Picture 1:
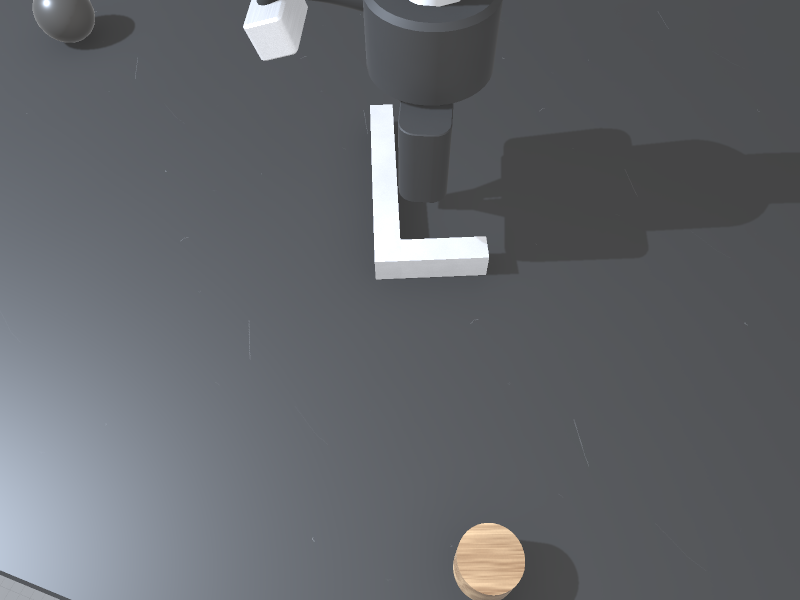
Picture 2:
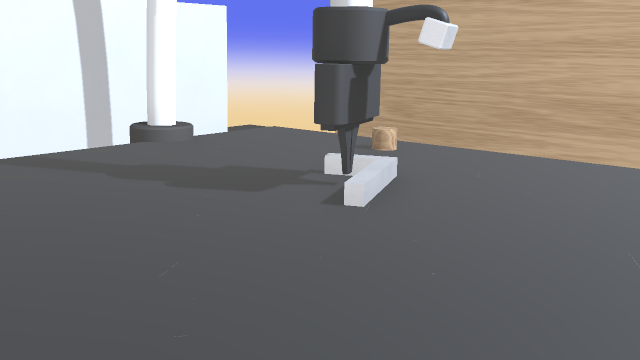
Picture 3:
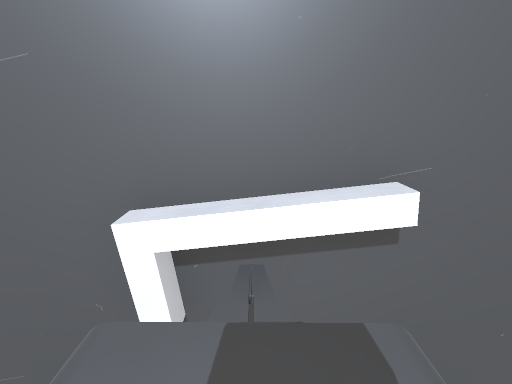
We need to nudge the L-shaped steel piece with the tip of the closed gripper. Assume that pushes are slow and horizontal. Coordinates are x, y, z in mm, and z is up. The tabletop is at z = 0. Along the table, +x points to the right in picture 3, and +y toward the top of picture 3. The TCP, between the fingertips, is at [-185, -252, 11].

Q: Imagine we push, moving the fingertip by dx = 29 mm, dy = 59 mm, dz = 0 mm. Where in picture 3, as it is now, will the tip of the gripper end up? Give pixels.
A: [309, 164]

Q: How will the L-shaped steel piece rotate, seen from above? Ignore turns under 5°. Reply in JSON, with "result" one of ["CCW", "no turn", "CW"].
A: {"result": "CCW"}

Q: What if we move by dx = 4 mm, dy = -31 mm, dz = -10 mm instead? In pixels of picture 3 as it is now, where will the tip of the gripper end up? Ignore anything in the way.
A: [258, 301]

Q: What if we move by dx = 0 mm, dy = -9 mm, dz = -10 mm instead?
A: [251, 270]
